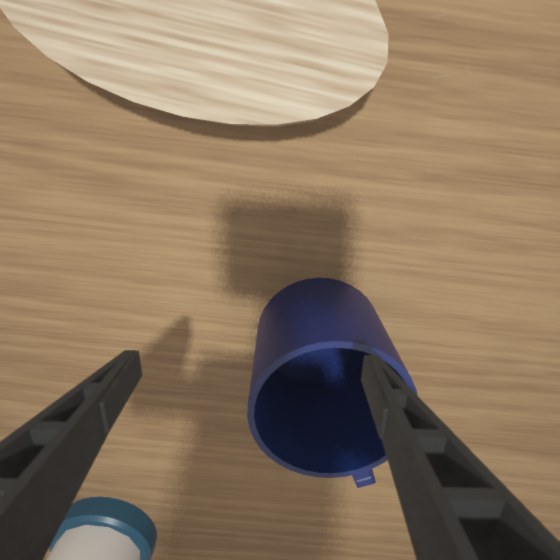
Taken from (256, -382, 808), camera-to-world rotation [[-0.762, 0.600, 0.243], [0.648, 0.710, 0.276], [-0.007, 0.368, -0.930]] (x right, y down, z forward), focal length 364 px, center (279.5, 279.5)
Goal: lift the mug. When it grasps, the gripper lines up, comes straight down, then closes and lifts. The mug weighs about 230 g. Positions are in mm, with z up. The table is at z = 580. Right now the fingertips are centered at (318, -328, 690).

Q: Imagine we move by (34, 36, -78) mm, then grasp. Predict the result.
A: It's held firmly, and lifts cleanly.
